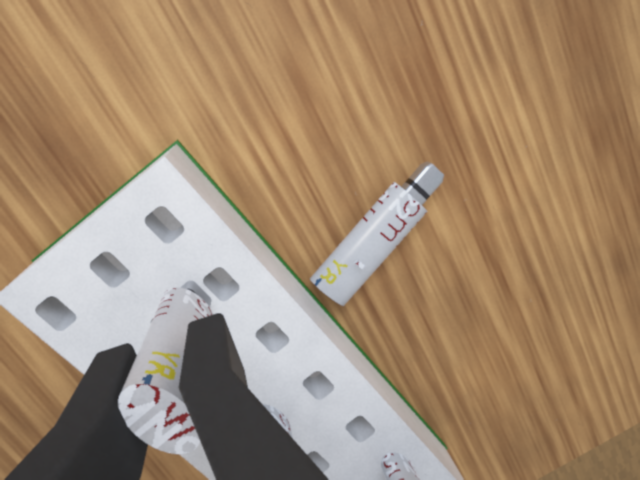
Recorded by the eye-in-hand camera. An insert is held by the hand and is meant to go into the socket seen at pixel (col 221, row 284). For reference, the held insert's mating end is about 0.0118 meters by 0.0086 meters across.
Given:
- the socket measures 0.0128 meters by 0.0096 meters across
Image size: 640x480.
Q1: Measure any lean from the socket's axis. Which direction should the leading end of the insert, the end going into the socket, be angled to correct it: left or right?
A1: left
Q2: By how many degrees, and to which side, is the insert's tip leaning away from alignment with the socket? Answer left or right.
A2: 2 degrees, right
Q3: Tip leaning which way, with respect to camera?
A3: Away from the camera.
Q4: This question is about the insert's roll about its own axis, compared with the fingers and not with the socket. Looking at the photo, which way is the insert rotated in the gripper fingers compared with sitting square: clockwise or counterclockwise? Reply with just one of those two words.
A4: counterclockwise
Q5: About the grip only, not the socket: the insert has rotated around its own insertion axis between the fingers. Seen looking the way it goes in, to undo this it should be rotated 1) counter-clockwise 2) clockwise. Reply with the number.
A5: 2
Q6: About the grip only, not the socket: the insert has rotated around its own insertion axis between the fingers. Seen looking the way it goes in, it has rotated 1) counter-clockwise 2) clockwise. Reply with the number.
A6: 1
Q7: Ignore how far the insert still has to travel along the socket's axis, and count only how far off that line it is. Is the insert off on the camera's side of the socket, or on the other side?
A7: the other side
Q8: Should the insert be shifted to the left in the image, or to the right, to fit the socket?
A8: It should be shifted to the right.
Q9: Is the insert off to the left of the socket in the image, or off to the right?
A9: It's off to the left.
